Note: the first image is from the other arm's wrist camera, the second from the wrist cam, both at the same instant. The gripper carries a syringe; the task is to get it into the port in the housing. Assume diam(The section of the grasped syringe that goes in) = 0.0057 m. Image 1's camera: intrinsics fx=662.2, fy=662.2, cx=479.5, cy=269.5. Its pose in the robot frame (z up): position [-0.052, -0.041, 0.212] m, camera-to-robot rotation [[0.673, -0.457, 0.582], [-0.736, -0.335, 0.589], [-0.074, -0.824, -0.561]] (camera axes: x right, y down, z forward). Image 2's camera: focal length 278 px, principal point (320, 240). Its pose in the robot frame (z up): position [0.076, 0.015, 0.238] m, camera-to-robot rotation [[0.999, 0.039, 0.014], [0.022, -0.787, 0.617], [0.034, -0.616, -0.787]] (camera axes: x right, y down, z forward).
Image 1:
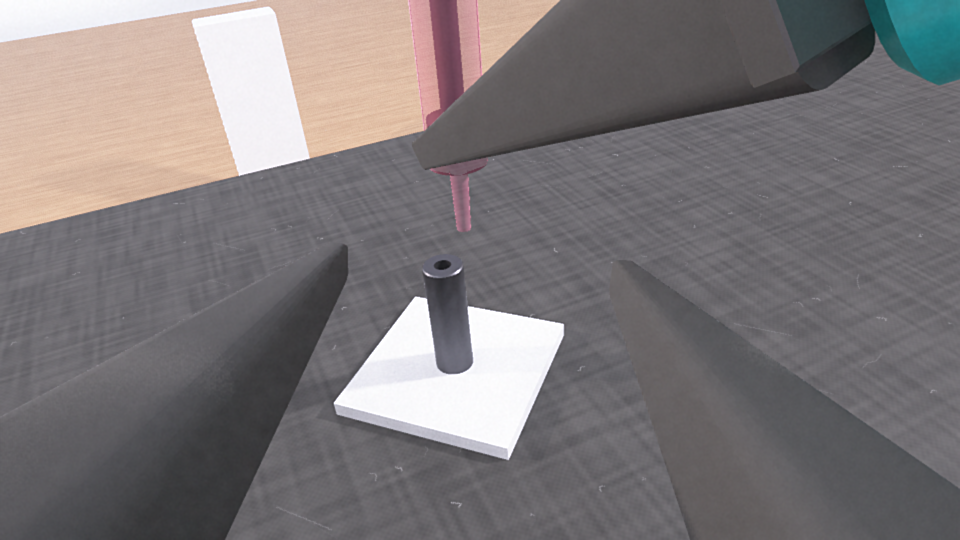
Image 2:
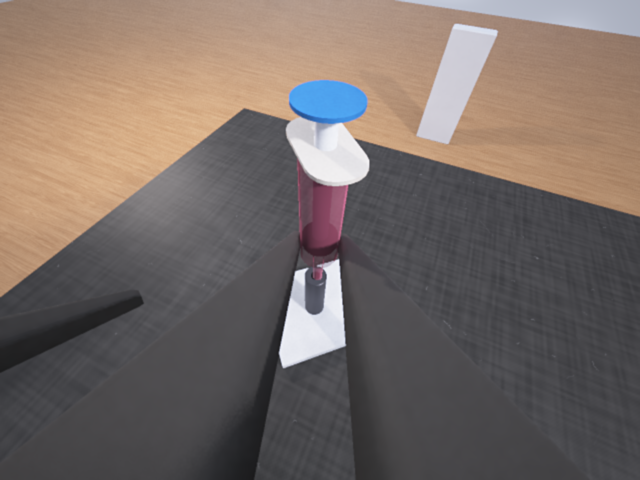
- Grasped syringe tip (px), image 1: (463, 228)
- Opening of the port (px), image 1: (442, 264)
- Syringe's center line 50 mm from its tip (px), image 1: (450, 78)
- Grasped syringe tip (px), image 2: (317, 276)
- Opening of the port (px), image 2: (315, 275)
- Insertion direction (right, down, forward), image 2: [-0.03, 0.62, 0.79]
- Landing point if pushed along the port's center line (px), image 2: (316, 292)
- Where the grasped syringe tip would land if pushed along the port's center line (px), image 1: (468, 275)

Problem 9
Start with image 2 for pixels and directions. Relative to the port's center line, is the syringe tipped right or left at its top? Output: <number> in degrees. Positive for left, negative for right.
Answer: -0.2

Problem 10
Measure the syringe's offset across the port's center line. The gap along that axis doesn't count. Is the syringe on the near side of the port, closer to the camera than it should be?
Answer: Yes

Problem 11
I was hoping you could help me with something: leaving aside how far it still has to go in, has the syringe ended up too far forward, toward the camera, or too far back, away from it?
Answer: forward

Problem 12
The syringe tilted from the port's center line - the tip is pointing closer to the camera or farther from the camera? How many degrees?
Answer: Farther, 0.5 degrees
